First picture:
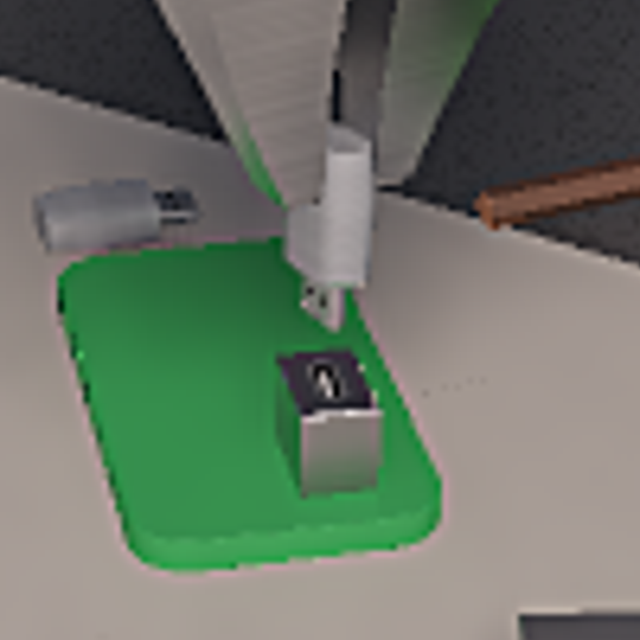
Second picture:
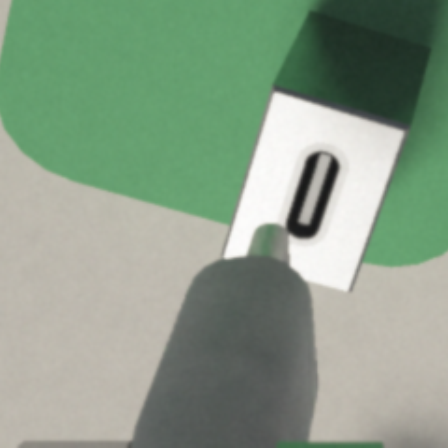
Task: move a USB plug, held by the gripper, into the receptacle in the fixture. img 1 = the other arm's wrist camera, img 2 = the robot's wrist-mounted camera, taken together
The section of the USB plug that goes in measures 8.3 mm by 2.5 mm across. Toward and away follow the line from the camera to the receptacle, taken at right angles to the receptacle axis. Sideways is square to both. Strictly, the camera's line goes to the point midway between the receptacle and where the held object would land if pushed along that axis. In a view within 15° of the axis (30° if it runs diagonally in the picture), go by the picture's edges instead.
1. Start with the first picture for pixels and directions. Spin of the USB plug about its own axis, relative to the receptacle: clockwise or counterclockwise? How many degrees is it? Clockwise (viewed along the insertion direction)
19 deg counterclockwise
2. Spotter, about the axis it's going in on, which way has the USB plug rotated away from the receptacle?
Counterclockwise
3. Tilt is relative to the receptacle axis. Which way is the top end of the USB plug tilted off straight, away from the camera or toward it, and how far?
Away from the camera, 5 degrees
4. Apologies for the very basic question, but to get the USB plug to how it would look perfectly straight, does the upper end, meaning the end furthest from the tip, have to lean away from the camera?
No
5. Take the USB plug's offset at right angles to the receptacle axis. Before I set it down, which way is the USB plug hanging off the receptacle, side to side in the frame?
Left
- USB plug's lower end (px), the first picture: (323, 318)
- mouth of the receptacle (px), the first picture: (327, 381)
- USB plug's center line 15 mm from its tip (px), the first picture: (330, 211)
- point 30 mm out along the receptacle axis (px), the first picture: (331, 177)
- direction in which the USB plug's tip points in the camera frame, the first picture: [-0.04, 0.86, 0.50]
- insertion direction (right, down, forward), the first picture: [0.00, 0.82, 0.58]
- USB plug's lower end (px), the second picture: (274, 271)
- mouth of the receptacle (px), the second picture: (312, 195)
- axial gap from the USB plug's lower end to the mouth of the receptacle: 9.5 mm
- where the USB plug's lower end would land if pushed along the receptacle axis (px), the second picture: (305, 190)
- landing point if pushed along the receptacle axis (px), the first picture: (321, 380)
